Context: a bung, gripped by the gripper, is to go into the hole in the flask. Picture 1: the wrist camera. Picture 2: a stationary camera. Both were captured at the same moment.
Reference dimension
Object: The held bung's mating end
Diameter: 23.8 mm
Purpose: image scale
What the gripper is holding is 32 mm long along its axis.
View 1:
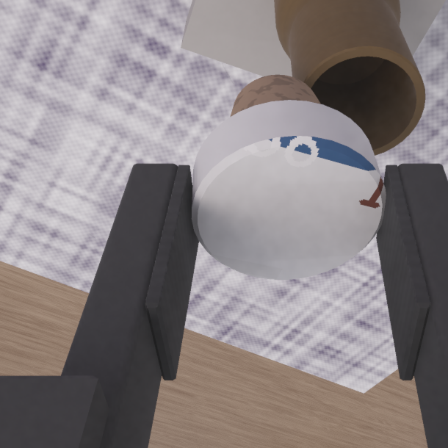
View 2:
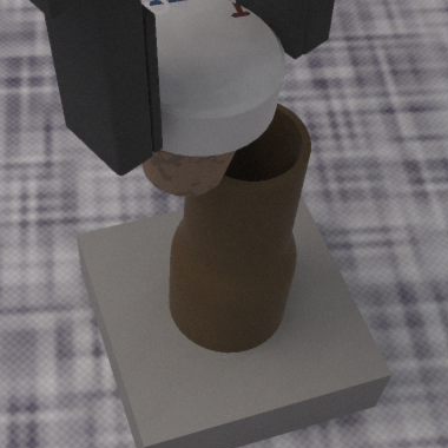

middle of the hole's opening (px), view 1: (360, 107)
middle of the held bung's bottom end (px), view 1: (275, 112)
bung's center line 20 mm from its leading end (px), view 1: (284, 173)
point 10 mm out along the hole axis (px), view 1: (367, 133)
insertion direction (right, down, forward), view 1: [-0.05, -0.66, 0.75]
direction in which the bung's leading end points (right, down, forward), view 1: [-0.09, -0.68, 0.73]
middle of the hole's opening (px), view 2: (249, 140)
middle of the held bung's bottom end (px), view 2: (183, 164)
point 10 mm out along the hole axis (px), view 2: (253, 109)
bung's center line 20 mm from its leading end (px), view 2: (192, 97)
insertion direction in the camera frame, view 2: [-0.02, 0.54, 0.84]
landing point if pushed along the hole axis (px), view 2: (182, 175)
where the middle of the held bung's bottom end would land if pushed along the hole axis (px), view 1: (275, 102)
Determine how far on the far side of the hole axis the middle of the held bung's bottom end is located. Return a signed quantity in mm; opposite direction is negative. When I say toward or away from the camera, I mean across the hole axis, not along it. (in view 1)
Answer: -4.8
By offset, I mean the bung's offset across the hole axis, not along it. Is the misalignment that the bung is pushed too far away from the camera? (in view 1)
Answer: No
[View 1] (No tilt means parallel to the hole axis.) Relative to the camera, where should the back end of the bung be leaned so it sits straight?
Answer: Toward the camera
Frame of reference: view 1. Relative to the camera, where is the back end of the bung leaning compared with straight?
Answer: Away from the camera
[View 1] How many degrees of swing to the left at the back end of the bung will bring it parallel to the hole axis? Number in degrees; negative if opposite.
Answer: +3
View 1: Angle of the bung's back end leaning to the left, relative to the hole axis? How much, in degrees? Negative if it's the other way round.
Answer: -3
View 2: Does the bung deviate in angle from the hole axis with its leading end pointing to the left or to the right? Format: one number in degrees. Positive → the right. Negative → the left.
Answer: -3
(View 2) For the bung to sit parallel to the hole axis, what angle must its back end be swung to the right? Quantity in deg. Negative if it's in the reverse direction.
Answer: -3
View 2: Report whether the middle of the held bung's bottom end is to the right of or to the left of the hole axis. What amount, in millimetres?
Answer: 14.2 mm left
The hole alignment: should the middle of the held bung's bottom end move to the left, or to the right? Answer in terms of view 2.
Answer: right
